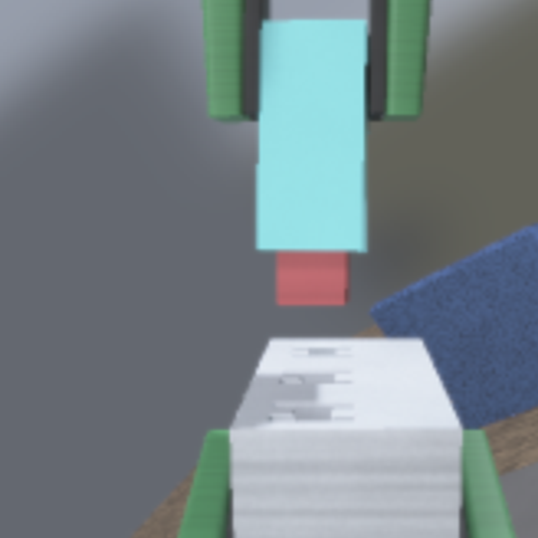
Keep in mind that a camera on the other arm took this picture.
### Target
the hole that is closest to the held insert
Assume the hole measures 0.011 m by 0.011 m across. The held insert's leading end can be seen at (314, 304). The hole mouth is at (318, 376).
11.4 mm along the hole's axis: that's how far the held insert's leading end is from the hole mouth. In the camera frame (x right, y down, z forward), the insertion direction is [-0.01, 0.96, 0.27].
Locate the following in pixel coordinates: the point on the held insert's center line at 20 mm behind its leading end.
(315, 180)

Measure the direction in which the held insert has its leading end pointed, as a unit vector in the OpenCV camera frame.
[-0.01, 0.98, 0.19]

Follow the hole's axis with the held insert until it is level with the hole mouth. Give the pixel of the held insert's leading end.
(314, 374)

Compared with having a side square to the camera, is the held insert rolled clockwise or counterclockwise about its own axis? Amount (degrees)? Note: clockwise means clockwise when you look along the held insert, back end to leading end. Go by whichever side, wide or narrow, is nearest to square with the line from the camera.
5 degrees clockwise

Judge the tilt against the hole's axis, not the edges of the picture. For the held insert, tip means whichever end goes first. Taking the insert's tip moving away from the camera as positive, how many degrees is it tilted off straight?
-5°

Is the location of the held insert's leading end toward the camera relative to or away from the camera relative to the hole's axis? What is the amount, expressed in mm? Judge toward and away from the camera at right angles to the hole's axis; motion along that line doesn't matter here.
Can't tell exactly from this view: somewhere between 6 mm toward and 6 mm away. I'd look again from closer, or from another side.

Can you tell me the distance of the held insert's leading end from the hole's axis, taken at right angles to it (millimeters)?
2
